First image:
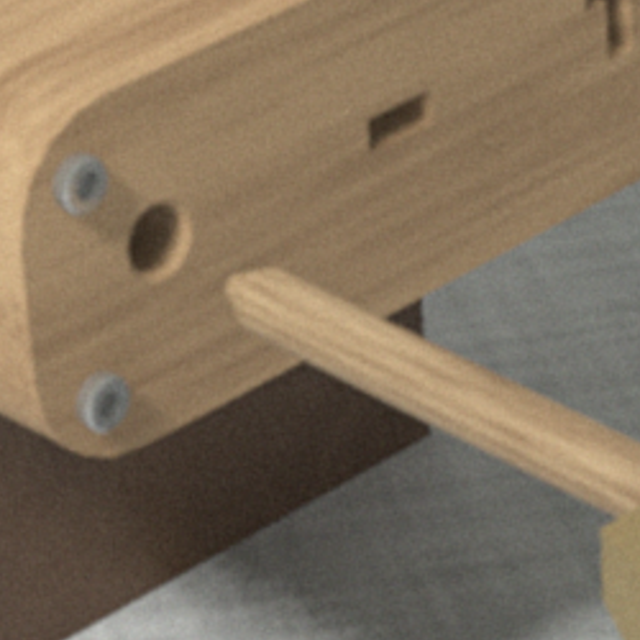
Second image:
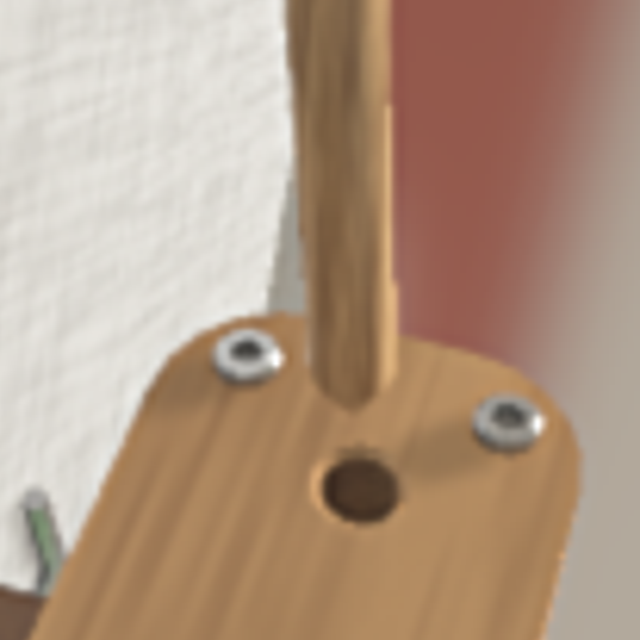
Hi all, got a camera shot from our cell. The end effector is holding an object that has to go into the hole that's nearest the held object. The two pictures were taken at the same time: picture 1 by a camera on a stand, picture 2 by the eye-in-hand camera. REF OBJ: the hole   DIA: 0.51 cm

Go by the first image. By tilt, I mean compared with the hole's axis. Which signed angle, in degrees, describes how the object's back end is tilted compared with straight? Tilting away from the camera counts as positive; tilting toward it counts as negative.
+4°

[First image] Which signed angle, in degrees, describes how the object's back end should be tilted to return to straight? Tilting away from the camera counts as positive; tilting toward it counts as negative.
-4°
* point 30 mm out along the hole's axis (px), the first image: (479, 377)
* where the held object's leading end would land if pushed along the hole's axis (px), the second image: (347, 479)
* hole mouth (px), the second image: (361, 485)
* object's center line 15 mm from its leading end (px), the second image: (345, 218)
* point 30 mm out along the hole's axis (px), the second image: (392, 116)
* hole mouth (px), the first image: (159, 240)
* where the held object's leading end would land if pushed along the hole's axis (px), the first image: (158, 253)
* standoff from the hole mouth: 8 mm

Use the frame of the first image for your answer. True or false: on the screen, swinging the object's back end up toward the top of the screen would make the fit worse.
False

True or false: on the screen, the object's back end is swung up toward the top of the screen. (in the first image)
False
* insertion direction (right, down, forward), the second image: [0.00, 0.59, 0.81]
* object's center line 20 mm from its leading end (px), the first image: (456, 395)
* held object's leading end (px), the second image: (353, 400)
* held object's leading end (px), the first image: (234, 286)
